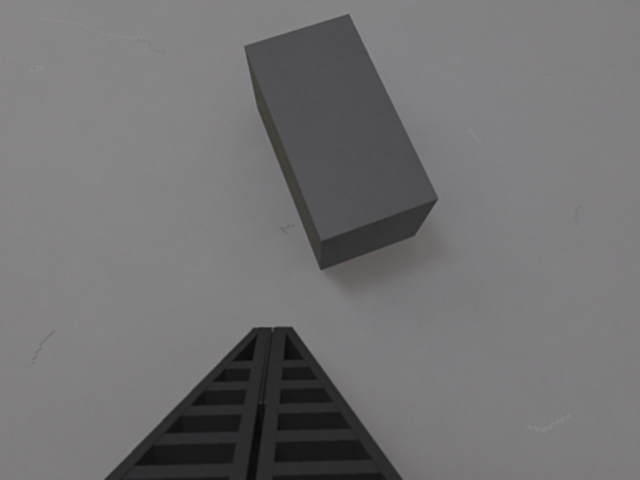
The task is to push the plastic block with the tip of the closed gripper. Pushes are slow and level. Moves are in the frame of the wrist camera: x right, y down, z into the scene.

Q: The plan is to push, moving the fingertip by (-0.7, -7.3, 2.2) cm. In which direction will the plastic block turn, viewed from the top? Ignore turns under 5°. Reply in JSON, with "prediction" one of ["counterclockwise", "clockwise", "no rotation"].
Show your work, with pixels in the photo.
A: The push goes from (274, 350) to (258, 77).
In the photo, it goes mostly up.
The center of mass is at (334, 146).
The push's line passes left of the center of mass.
Pushing up, left of the center of mass, turns it clockwise.
Answer: {"prediction": "clockwise"}
